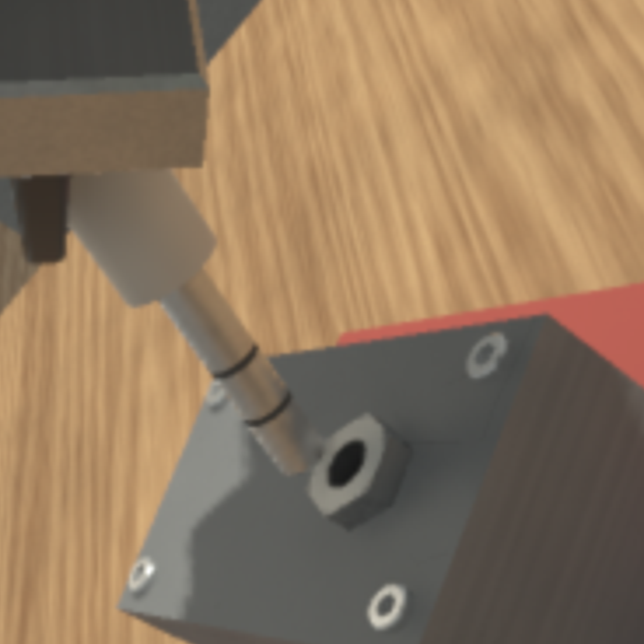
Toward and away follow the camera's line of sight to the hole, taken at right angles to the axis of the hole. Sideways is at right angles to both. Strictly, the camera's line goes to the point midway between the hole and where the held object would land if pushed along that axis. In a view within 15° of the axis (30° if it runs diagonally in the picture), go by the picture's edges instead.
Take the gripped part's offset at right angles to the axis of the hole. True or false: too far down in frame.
True
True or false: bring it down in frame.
False
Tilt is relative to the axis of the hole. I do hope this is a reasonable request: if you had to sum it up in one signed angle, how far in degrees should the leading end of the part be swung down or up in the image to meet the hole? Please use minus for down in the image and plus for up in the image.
+20°
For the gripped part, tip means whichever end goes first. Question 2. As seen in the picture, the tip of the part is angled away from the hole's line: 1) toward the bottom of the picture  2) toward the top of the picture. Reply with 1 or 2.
1
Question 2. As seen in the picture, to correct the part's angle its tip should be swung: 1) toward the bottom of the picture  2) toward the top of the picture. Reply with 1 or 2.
2
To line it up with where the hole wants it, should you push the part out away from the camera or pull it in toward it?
Pull in
